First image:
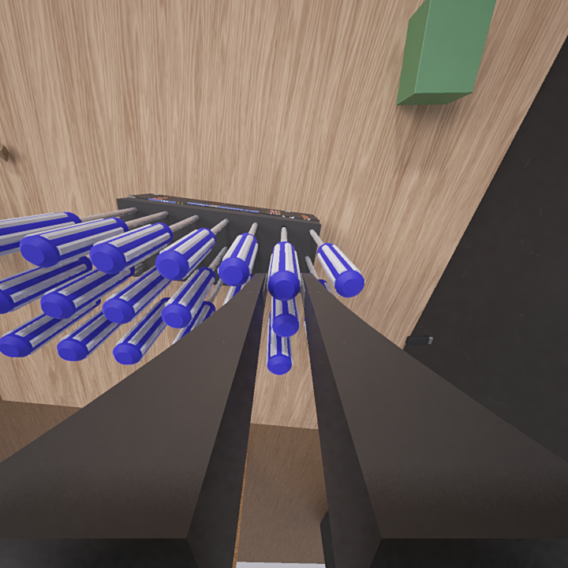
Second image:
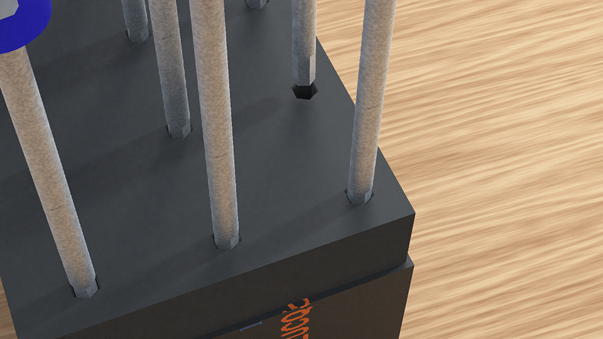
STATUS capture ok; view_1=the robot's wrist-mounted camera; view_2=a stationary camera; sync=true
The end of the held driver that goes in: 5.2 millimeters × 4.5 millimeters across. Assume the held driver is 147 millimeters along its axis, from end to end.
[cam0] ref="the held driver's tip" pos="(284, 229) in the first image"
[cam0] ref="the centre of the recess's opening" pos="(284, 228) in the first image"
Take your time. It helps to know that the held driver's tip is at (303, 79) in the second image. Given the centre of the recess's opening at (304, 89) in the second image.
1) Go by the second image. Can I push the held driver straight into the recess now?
Not yet. Turn the held driver 7 deg clockwise, as seen from its back end. Then guide it straight in.
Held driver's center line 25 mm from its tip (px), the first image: (284, 234)
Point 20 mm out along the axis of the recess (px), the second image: (305, 30)
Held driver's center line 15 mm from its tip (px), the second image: (304, 32)
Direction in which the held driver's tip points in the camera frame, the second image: [0.00, 0.60, 0.80]
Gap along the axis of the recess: 4 mm
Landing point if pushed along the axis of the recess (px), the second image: (303, 89)
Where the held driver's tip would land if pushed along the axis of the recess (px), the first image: (283, 228)

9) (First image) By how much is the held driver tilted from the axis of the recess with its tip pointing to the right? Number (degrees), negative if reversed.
2
